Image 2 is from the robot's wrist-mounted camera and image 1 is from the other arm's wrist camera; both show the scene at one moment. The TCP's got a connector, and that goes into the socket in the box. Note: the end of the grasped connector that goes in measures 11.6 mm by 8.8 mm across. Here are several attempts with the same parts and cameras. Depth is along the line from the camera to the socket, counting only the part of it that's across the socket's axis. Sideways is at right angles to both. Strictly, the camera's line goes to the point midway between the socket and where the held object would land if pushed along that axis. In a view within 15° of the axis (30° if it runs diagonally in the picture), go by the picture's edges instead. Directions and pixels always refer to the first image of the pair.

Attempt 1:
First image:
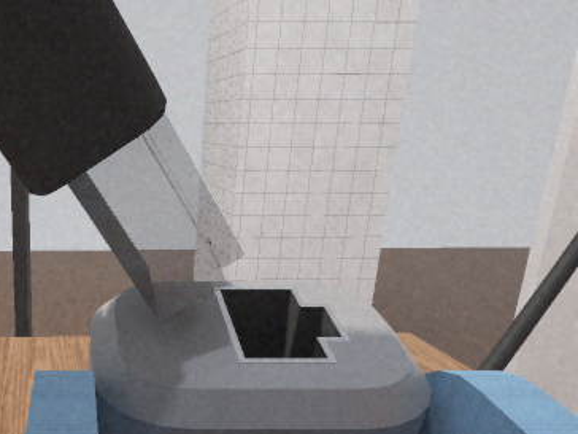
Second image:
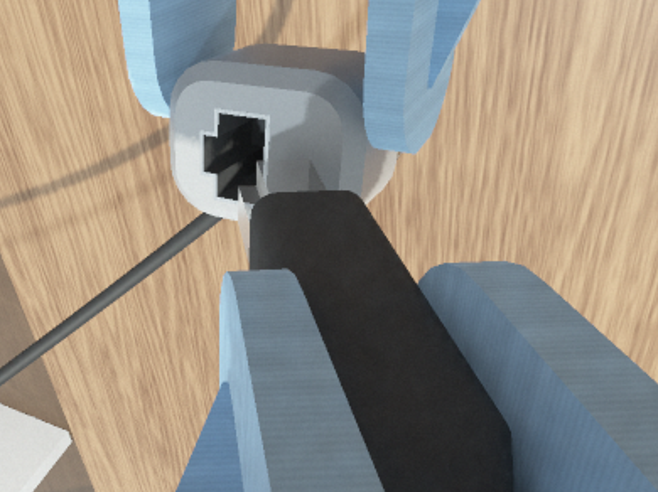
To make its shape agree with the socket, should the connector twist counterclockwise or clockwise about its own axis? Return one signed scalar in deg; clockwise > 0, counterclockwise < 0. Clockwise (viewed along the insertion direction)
0
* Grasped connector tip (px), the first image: (186, 276)
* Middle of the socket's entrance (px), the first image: (269, 321)
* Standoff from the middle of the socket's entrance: 2.6 mm

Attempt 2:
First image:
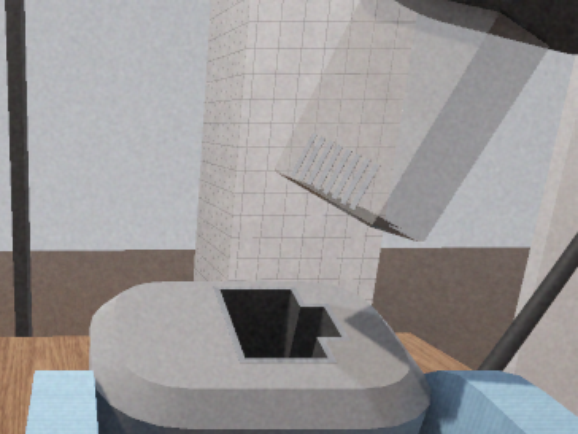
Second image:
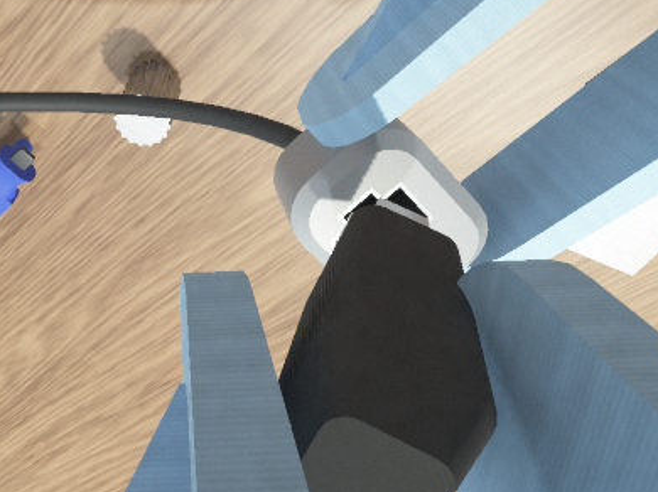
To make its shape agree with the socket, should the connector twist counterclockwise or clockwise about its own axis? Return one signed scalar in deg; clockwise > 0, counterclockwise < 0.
24
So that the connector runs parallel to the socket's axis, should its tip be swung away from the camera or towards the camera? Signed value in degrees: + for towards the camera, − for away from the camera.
-14
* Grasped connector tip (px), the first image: (344, 206)
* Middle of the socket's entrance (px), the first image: (269, 321)
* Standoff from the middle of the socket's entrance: 10.6 mm

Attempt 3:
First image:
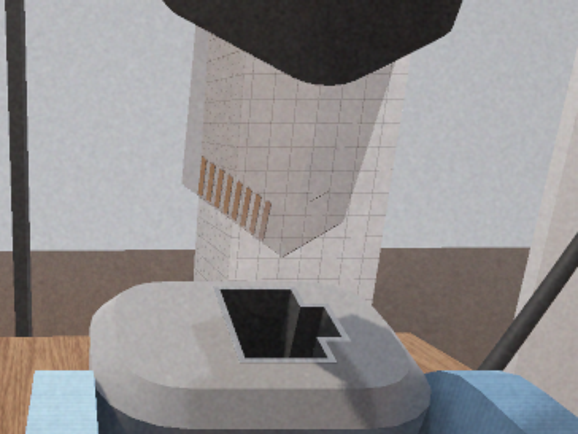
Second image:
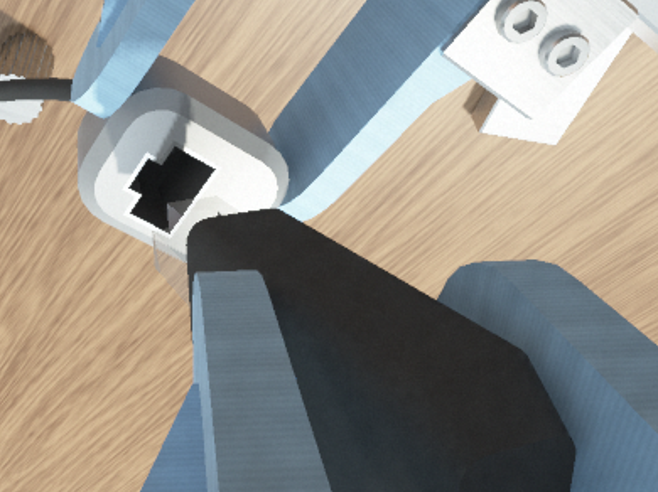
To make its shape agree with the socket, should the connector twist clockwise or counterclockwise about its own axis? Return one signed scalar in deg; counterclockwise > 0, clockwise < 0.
-34
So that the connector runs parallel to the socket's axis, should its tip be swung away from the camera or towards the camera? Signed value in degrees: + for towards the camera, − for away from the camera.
17
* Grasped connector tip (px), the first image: (258, 204)
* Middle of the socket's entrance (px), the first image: (269, 321)
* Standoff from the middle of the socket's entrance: 10.6 mm
